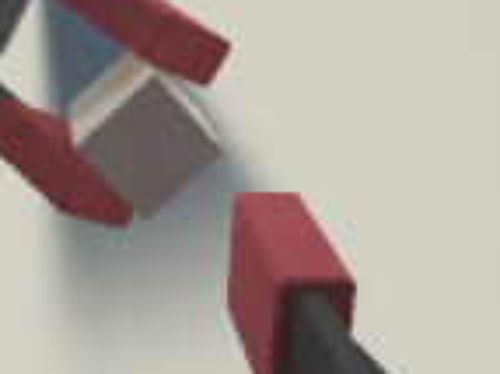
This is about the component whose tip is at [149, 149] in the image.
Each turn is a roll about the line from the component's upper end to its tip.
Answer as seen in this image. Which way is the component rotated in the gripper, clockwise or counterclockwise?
clockwise
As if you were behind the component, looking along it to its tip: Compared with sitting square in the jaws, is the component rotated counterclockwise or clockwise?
counterclockwise
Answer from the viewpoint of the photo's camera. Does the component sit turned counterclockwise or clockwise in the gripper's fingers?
clockwise
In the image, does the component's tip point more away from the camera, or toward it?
toward
